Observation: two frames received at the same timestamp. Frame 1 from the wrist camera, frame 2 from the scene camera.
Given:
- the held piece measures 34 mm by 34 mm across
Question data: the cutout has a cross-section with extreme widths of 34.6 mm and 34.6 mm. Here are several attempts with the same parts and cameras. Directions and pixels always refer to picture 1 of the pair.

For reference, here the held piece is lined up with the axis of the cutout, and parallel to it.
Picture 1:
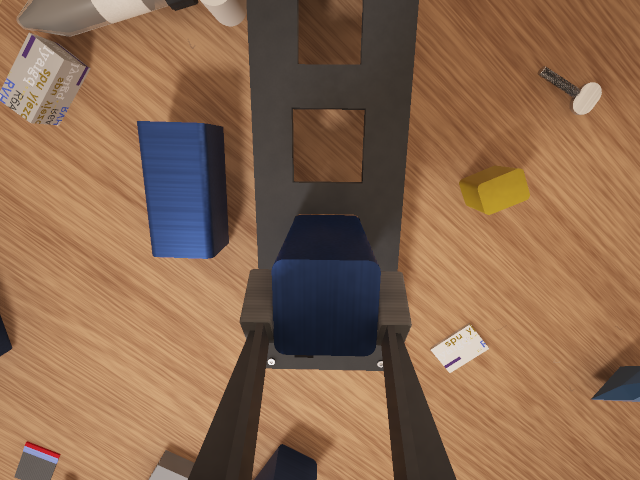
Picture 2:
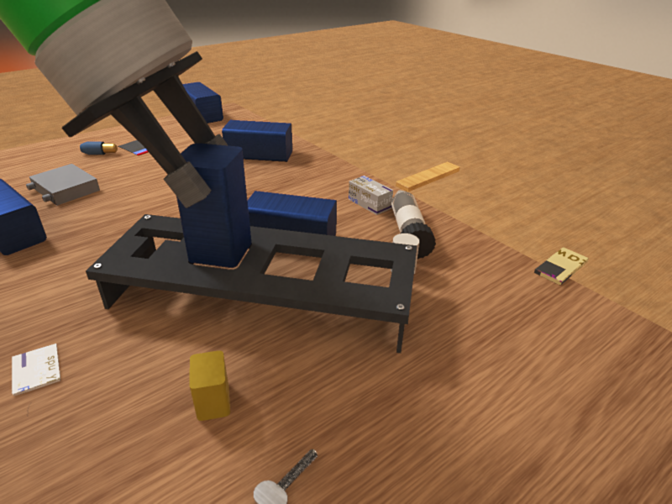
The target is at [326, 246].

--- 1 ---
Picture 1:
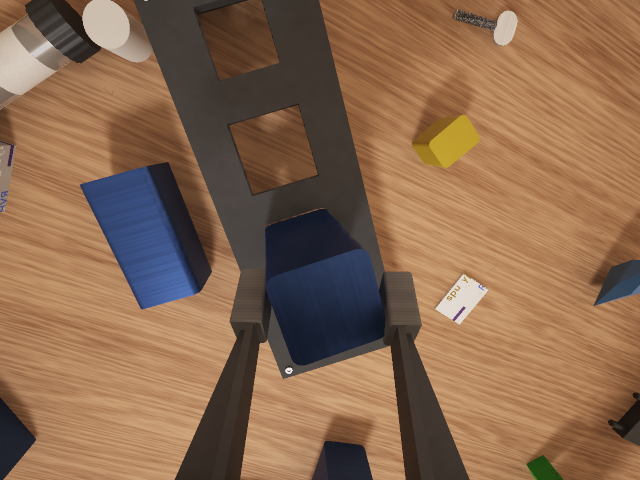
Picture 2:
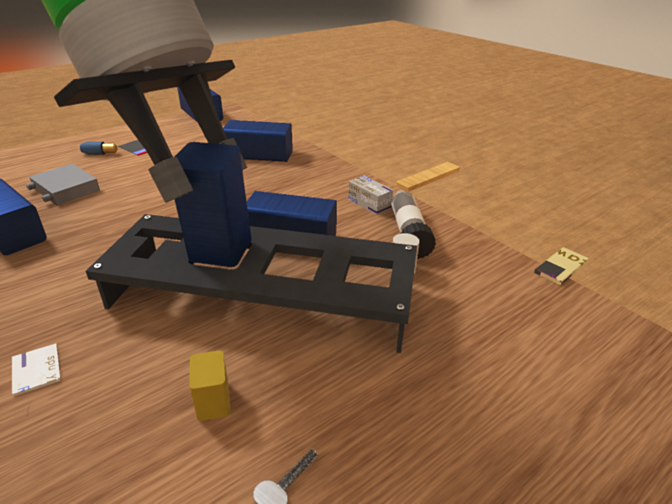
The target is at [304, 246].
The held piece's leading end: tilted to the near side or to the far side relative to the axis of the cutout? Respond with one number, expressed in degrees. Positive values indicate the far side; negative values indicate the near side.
0

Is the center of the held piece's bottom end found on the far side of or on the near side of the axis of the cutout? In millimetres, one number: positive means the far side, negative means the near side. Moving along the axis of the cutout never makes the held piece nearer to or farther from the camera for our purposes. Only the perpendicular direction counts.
-0.2

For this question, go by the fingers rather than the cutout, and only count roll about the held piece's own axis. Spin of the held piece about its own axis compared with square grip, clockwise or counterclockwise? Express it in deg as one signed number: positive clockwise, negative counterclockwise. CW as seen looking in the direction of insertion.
-16

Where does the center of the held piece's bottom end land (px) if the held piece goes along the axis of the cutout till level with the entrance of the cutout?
[304, 245]

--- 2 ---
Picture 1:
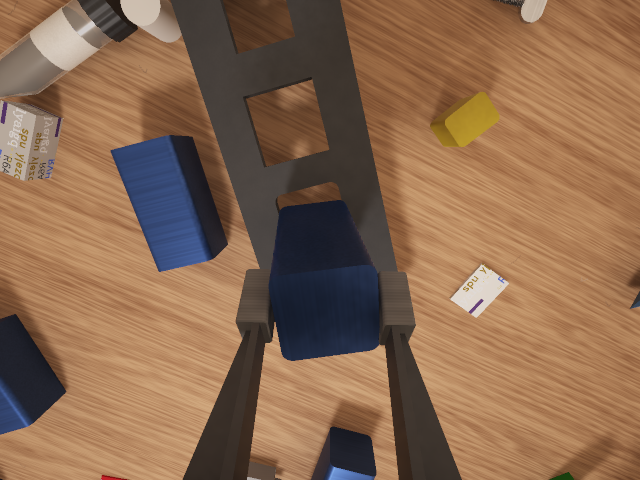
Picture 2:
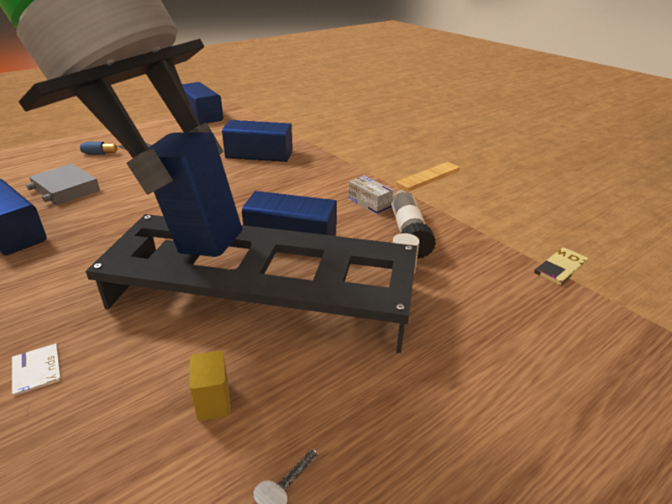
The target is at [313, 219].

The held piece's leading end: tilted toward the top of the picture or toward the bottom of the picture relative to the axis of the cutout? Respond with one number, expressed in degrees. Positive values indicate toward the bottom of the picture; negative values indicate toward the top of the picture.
-8

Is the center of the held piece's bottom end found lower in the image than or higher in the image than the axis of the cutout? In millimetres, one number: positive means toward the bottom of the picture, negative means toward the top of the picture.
5.8

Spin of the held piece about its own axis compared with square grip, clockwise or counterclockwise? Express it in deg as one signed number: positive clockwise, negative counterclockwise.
-6

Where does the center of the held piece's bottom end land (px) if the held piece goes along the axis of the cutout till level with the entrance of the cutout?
[316, 230]

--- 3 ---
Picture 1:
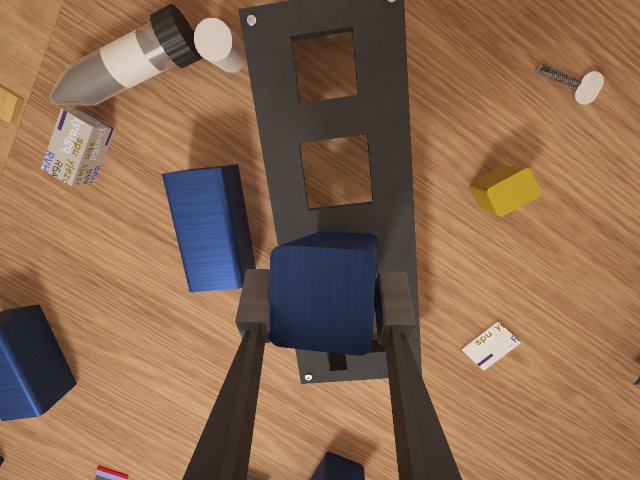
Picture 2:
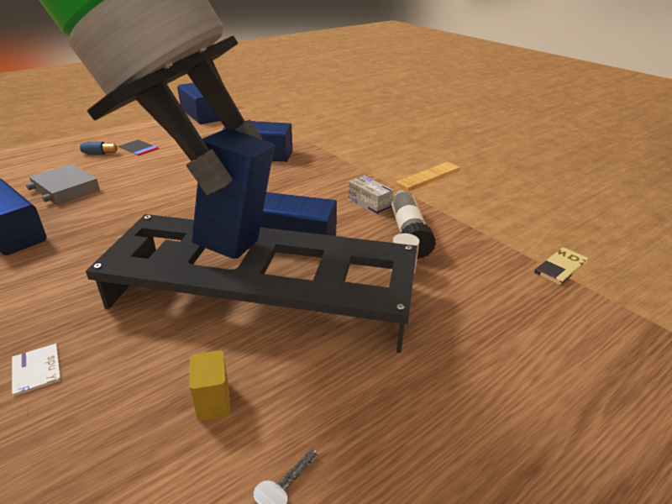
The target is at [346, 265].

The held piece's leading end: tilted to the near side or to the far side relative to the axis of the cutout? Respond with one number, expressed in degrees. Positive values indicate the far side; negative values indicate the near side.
11

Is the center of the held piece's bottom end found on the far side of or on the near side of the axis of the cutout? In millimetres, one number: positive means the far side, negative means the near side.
-3.9

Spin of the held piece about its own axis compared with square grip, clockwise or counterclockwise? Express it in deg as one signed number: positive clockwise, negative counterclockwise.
1

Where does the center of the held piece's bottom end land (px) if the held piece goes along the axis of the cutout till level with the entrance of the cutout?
[343, 258]

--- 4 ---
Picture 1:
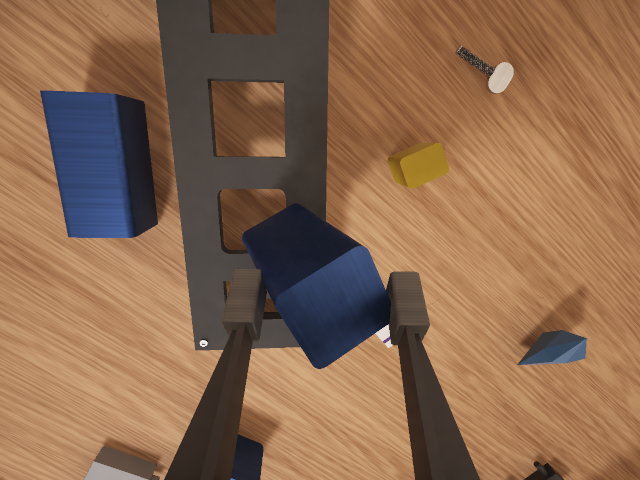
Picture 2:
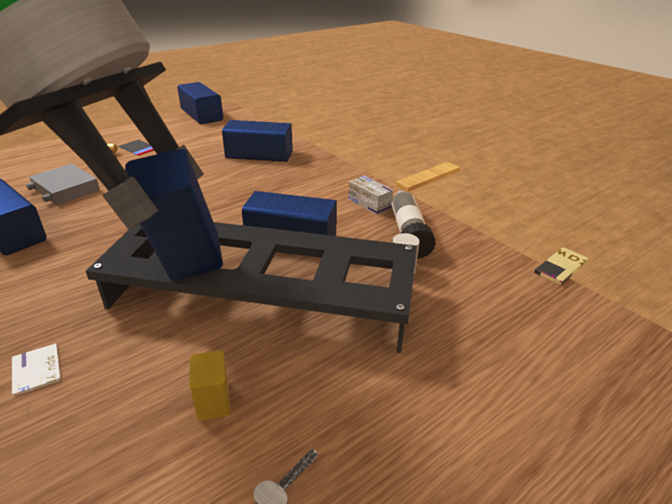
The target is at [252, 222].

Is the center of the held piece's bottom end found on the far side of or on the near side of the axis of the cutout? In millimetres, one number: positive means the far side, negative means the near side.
4.6

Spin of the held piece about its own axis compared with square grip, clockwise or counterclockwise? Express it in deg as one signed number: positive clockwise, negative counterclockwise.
-26

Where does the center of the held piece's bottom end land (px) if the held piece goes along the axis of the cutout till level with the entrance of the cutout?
[285, 241]
